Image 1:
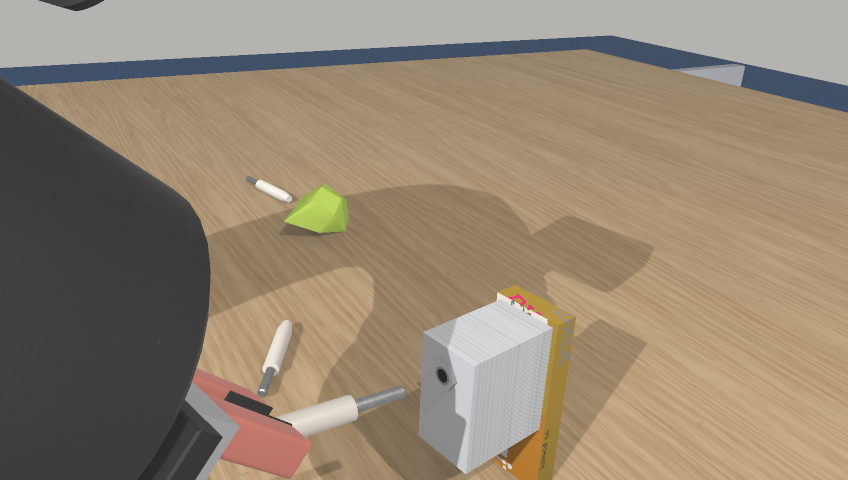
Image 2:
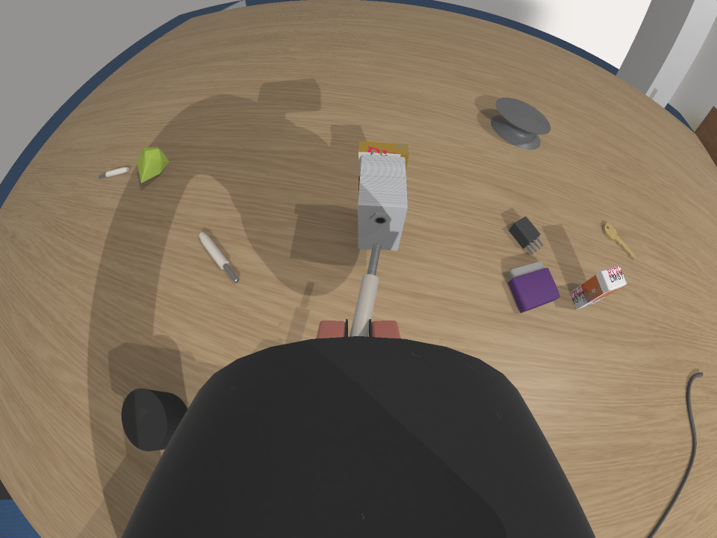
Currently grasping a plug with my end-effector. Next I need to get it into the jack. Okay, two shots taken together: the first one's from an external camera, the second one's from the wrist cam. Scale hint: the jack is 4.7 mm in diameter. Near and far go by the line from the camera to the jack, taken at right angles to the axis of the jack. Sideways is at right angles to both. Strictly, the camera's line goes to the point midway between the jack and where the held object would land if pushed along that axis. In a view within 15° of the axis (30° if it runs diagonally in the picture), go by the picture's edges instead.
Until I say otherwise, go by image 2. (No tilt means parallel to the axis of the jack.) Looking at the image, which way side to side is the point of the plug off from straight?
Right
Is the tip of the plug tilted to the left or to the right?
The tip is tilted to the right.
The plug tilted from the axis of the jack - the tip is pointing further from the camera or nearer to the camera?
Further
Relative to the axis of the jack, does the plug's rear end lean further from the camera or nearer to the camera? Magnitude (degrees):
Nearer, 3 degrees
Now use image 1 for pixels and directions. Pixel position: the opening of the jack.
(442, 375)
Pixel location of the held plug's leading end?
(404, 390)
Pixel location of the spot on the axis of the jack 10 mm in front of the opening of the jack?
(418, 387)
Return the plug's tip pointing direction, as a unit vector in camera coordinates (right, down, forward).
[0.84, -0.16, 0.52]
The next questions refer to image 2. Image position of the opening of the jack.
(380, 220)
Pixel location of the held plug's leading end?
(377, 245)
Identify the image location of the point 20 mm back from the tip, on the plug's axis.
(369, 282)
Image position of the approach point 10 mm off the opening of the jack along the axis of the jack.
(380, 237)
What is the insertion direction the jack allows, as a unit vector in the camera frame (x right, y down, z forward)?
[0.06, -0.90, 0.43]
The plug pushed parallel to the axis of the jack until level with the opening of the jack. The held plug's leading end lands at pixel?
(377, 220)
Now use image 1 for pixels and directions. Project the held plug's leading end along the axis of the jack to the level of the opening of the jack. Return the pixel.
(439, 373)
